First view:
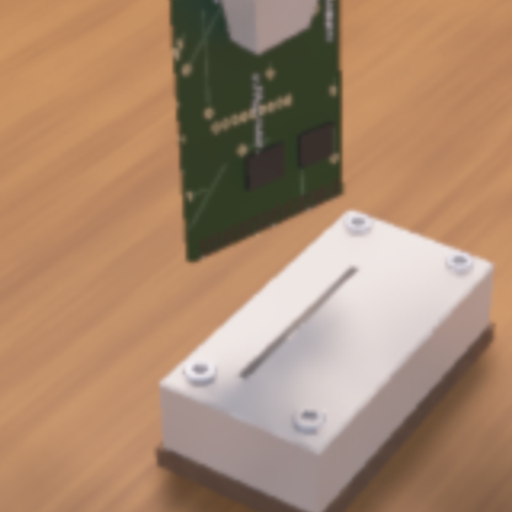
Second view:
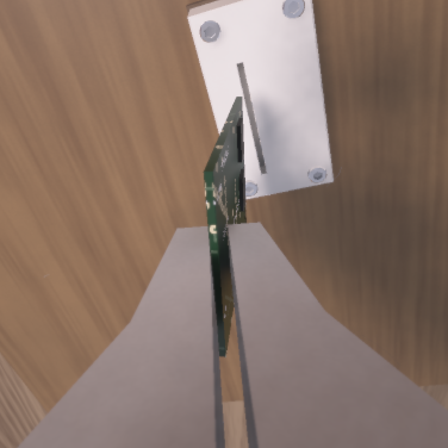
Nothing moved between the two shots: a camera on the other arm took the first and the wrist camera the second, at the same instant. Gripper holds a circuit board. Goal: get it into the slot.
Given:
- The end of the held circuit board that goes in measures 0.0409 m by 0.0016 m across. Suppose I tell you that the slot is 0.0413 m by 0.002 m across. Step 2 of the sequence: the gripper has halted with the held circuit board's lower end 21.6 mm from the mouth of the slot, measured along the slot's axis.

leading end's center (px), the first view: (268, 227)
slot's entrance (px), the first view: (300, 319)
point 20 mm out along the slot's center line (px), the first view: (301, 237)
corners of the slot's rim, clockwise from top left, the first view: (237, 374), (351, 265), (359, 268), (245, 378)
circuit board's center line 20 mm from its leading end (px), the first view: (264, 128)
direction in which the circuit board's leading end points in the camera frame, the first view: [-0.02, 0.87, 0.49]
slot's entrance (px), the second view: (253, 123)
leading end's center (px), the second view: (241, 165)
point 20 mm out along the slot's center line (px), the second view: (259, 150)
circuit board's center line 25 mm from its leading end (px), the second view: (232, 205)
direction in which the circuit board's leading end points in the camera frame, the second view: [0.23, -0.42, 0.88]
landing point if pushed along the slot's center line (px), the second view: (237, 134)
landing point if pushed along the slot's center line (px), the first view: (268, 316)
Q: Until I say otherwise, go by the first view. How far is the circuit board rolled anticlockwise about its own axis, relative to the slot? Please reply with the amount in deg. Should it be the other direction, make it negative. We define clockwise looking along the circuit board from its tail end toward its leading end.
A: -10
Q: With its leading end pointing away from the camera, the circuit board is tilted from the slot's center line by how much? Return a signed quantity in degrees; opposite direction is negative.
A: -11
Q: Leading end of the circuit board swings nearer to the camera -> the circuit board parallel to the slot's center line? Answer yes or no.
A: no
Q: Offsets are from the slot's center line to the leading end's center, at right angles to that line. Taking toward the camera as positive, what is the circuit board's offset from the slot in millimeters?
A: -1.0 mm
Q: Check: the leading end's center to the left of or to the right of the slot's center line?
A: left
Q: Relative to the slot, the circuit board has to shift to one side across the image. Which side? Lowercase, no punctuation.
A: right
